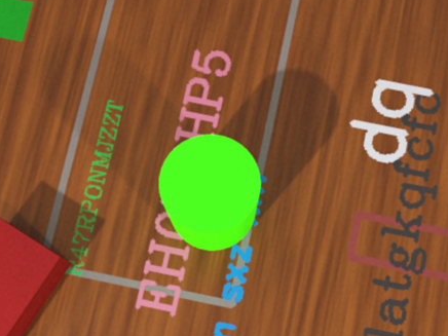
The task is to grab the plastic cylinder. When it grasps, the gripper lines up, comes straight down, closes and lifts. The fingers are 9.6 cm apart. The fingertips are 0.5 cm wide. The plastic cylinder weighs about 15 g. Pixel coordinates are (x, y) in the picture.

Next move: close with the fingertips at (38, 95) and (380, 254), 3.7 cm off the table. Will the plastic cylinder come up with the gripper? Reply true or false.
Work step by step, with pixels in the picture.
Way in: clear.
Between the pads: nothing. They close 0.9 cm short of it.
Answer: false
